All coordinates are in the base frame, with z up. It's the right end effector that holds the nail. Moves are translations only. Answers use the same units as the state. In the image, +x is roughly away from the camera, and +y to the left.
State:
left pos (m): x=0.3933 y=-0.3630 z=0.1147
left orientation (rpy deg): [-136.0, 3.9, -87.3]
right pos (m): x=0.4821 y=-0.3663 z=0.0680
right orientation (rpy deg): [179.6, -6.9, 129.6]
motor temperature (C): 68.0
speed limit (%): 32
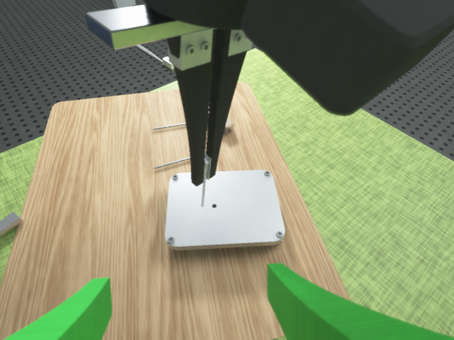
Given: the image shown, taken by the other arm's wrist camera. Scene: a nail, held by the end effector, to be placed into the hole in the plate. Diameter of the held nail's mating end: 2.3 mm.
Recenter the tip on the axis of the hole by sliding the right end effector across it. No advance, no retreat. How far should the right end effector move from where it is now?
x=0.0104 y=-0.0101 z=0.0000
